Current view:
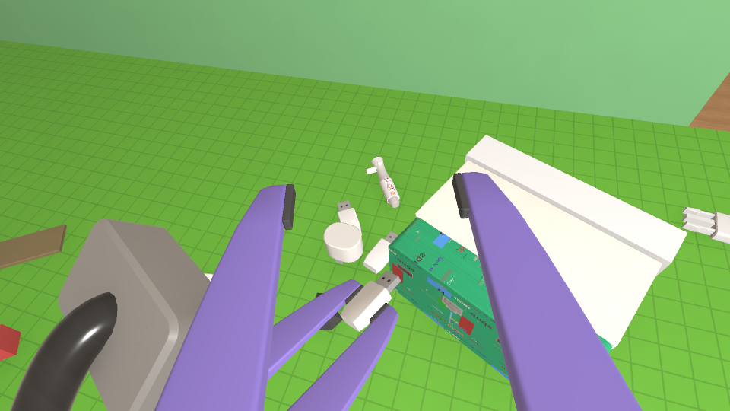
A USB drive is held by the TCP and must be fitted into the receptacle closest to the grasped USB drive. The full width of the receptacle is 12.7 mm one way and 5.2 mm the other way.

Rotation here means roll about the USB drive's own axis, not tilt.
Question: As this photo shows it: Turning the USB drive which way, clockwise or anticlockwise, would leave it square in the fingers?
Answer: Clockwise
